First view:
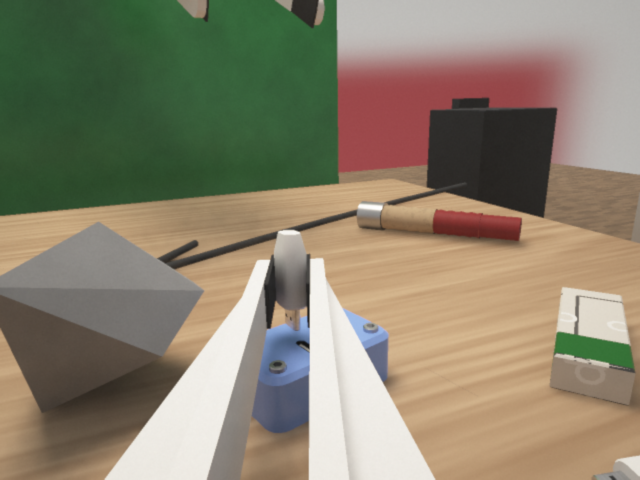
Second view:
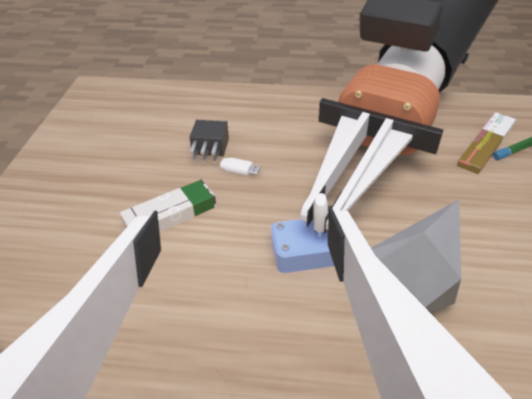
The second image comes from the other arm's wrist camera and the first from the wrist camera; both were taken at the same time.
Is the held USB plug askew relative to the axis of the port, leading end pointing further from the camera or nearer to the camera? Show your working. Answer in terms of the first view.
If it were straight, the held USB plug would be seen about 63° from end-on
It's seen about 70° from end-on
Its back end leans 70 - 63 = 7° further from the camera, so its leading end points nearer to the camera
=> Nearer
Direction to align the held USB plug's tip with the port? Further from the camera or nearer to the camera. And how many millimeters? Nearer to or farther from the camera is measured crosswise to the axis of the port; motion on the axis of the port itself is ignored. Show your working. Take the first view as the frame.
The first view: leading end at (292, 326), port at (306, 346)
The second view: leading end at (319, 231), port at (316, 227)
Let g be the gap along the axis, d the offset away from the first view's camera, and s the offset to the right in the first view
s ≈ -3.9 mm
In the first view it looks 6.1 mm out along the axis: 0.87 g + 0.49 d + 0.01 s = 6.1
In the second view it looks -1.9 mm out along the axis: 0.68 g - 0.69 d + 0.23 s = -1.9
Solving: g = 4.0 mm, d = 5.4 mm
=> 5.4 mm nearer
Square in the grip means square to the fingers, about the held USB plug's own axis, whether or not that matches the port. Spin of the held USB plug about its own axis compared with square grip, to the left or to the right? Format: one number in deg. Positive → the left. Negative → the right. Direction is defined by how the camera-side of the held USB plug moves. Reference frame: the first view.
-24
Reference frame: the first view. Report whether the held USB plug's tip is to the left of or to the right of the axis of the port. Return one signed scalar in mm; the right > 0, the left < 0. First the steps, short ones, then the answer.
Leading end at (292, 326), port at (306, 346)
Gap along the axis ≈ 4.0 mm
Pushed straight in, it lands at (293, 338)
Its miss has a component of 13.0 px to the left
Scale that way ≈ 3.33 px/mm
Offset = 13.0 / 3.33 = 3.9 mm
=> -3.9
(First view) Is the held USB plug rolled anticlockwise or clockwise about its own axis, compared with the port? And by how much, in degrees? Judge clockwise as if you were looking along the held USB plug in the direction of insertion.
13° clockwise
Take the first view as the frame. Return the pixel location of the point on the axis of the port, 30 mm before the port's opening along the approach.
(303, 249)
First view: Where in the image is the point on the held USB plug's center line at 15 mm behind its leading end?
(290, 278)
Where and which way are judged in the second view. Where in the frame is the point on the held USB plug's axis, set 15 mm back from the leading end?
(320, 215)
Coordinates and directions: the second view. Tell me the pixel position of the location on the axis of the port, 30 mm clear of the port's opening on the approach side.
(319, 191)
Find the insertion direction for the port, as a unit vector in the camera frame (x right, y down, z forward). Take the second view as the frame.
[0.02, 0.72, 0.69]
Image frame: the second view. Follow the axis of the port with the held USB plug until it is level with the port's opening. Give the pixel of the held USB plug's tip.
(319, 235)
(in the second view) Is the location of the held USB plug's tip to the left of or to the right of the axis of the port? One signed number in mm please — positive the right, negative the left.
+2.1
